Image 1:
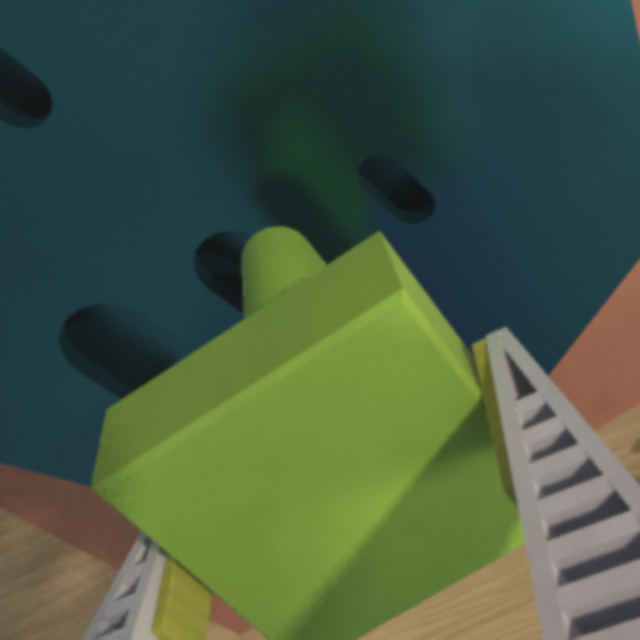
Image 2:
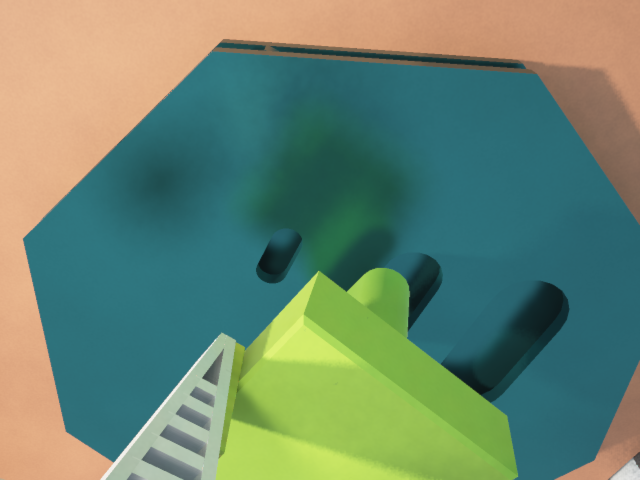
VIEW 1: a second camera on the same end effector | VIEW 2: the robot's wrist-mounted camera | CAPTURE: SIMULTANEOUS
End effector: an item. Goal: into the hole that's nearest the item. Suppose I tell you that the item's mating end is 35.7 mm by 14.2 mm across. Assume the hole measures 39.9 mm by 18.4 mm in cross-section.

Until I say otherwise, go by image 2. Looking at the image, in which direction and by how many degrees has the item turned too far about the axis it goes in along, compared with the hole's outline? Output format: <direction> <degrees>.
clockwise 11
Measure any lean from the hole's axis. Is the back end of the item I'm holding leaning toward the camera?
Yes.
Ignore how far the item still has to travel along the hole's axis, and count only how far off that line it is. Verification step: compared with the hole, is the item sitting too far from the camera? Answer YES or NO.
NO
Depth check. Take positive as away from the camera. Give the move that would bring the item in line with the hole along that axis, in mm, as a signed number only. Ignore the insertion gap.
+7
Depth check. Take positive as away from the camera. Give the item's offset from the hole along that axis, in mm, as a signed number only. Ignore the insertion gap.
-7
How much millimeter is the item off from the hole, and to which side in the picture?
11 mm to the left
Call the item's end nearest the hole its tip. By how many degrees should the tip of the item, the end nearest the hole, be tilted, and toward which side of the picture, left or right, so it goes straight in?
8° to the left
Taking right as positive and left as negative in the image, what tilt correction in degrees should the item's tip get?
-8°
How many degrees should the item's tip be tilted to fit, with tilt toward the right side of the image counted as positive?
-8°
